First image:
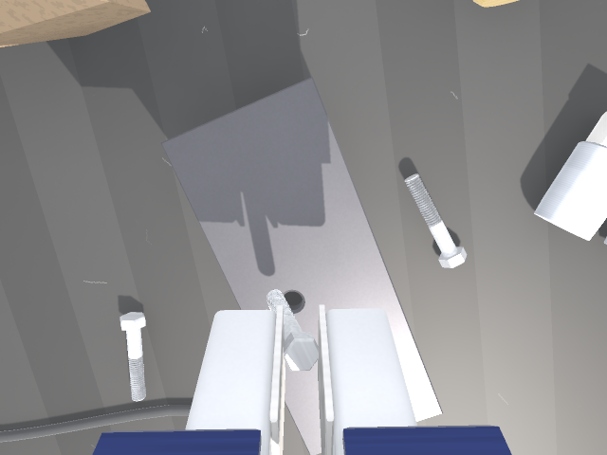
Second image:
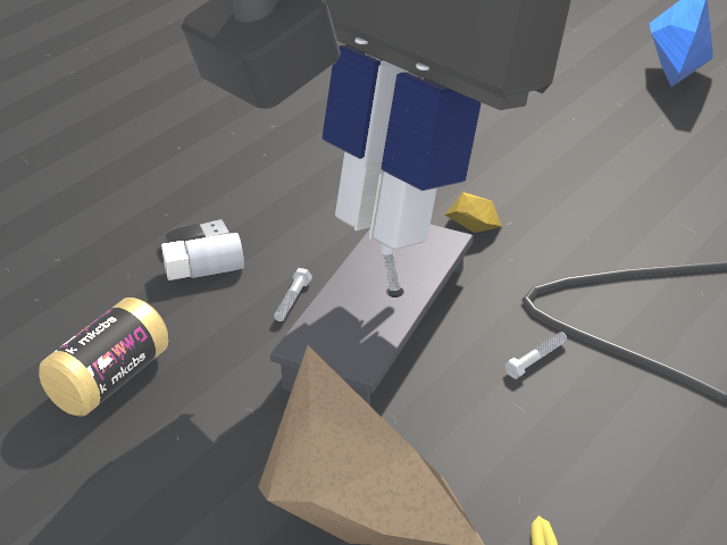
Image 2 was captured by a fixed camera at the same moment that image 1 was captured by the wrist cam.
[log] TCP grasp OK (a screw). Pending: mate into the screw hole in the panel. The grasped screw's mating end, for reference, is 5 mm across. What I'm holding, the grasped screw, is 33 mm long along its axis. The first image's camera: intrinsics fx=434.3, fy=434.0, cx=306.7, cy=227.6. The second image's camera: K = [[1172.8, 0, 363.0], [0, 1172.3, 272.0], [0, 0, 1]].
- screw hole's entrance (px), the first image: (292, 301)
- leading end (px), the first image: (274, 297)
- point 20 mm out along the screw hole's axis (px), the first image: (287, 332)
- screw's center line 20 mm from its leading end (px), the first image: (290, 329)
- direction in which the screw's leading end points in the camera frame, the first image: [-0.26, -0.24, 0.94]
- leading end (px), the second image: (395, 288)
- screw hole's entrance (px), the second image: (395, 291)
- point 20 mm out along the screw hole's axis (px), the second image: (395, 255)
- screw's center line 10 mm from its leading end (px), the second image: (390, 267)
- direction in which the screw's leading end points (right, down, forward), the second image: [0.19, 0.89, 0.41]
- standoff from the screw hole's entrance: 0.7 cm
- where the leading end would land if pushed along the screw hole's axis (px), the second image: (395, 301)
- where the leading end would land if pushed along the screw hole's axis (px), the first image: (277, 288)
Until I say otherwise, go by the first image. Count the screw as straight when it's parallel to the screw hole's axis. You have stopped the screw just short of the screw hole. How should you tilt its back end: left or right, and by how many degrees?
Left, 16°
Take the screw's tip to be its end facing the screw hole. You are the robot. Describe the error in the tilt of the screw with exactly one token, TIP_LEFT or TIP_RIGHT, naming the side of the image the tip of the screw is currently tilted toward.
TIP_LEFT
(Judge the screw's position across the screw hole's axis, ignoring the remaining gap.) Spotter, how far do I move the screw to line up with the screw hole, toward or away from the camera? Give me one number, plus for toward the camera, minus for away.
-3 mm
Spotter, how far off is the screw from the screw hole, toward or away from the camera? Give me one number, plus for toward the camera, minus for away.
+3 mm
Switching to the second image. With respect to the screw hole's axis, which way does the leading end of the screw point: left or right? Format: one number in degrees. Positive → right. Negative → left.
+11
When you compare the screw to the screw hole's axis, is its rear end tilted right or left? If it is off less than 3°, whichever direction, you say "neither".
left
